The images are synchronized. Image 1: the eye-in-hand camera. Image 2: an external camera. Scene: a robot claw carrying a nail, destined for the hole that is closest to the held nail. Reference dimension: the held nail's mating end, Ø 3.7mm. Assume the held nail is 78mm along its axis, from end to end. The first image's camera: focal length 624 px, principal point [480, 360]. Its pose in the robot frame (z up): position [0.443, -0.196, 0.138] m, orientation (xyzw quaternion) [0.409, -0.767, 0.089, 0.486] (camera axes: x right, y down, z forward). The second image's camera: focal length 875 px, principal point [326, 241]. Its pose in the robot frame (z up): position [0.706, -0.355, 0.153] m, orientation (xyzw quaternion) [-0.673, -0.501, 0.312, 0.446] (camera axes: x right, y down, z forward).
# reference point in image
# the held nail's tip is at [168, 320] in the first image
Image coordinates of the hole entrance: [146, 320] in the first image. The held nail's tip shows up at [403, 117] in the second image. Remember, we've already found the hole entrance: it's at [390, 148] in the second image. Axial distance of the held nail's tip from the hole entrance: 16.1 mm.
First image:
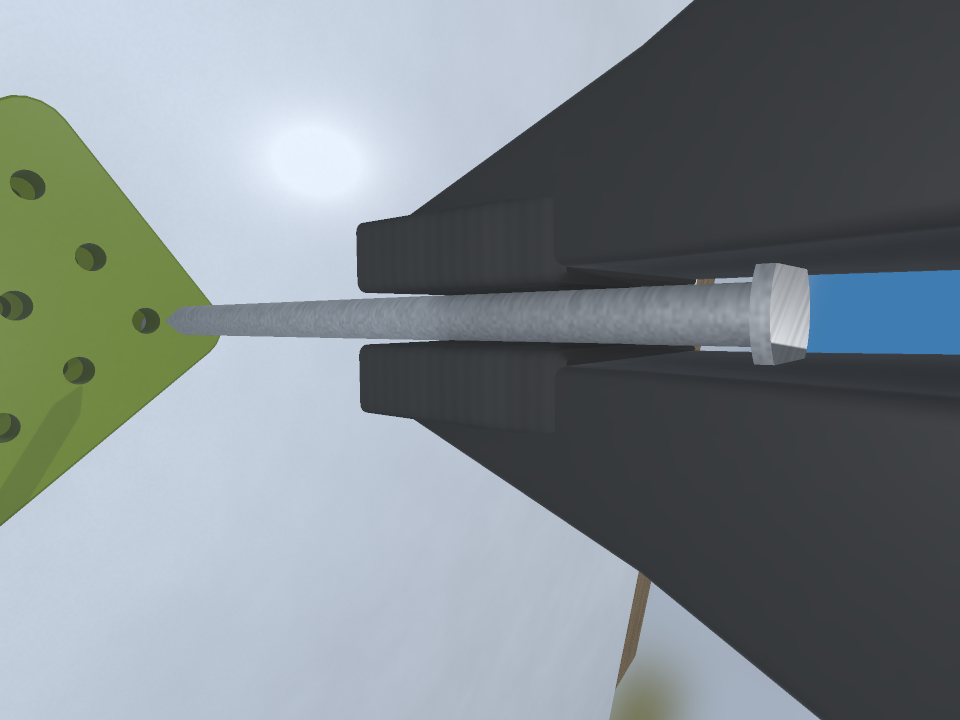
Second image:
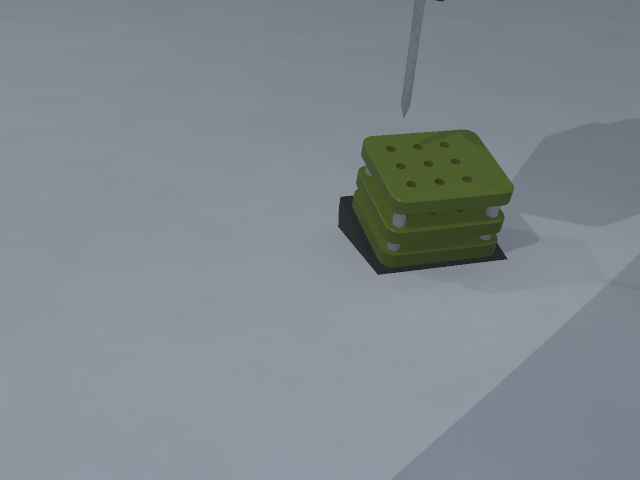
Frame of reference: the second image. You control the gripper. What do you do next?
Tilt the nail's rear end 3 deg right, pivoting on its tip. Move the nail 2.6 mm left. Then push it straight in.
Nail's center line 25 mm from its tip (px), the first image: [267, 319]
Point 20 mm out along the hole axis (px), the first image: [199, 320]
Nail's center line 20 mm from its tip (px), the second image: [410, 71]
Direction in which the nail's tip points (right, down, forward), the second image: [-0.06, 0.77, 0.63]
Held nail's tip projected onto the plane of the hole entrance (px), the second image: [397, 150]
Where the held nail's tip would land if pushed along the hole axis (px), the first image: [128, 321]

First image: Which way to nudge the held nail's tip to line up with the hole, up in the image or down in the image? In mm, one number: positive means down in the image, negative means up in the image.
0.0
